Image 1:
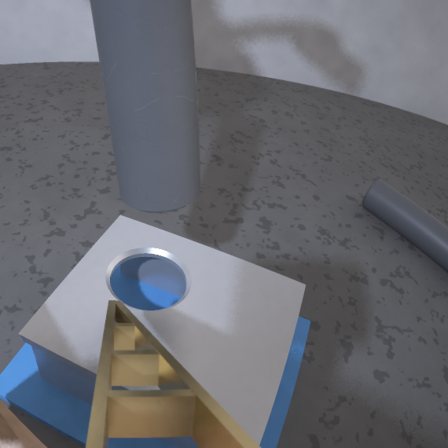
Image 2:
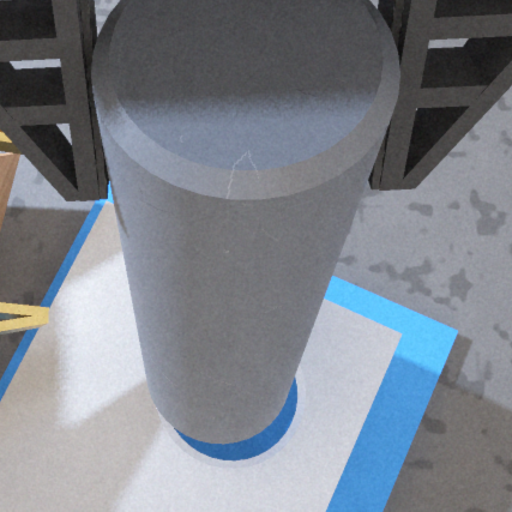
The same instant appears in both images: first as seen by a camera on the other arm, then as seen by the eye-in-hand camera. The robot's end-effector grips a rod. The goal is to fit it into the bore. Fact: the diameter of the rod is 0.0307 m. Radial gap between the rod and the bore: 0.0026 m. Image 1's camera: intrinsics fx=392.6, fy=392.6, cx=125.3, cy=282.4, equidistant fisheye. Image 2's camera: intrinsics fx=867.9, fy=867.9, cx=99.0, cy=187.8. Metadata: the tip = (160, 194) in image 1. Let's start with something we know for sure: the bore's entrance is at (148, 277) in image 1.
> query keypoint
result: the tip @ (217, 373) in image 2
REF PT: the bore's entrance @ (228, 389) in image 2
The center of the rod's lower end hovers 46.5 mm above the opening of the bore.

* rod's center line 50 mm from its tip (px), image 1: (148, 64)
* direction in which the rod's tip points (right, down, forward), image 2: [0.10, 0.46, 0.88]
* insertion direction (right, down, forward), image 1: [-0.03, 0.67, 0.74]
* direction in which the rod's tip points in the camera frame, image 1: [0.12, 0.73, 0.67]
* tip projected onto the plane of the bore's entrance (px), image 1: (151, 277)
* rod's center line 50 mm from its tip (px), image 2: (224, 290)

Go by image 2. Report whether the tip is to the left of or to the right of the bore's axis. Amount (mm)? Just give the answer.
0.0 mm
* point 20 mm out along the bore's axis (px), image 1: (152, 245)
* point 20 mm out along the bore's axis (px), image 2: (224, 381)

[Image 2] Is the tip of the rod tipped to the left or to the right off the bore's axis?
left

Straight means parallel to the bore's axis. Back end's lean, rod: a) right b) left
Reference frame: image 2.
a
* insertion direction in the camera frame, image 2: [0.19, 0.32, 0.93]

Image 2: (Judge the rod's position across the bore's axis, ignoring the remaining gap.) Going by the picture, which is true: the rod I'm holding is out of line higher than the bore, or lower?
lower
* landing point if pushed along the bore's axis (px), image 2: (229, 394)

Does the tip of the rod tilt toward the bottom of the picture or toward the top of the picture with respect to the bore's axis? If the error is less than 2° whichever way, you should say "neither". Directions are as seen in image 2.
down

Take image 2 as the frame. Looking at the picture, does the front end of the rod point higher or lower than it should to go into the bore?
lower
